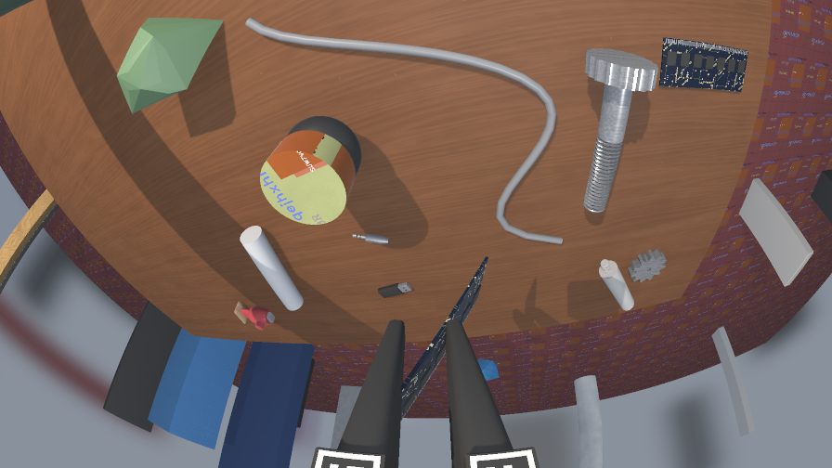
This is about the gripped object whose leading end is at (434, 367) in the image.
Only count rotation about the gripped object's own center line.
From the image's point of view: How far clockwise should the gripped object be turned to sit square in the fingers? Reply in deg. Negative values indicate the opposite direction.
-29.6
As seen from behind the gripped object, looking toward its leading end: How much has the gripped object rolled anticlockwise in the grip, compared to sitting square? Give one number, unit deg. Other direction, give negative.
-29.6
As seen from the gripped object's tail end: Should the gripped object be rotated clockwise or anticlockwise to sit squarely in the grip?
anticlockwise
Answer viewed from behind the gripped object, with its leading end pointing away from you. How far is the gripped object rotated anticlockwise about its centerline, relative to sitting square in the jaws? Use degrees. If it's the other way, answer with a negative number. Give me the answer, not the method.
-29.6
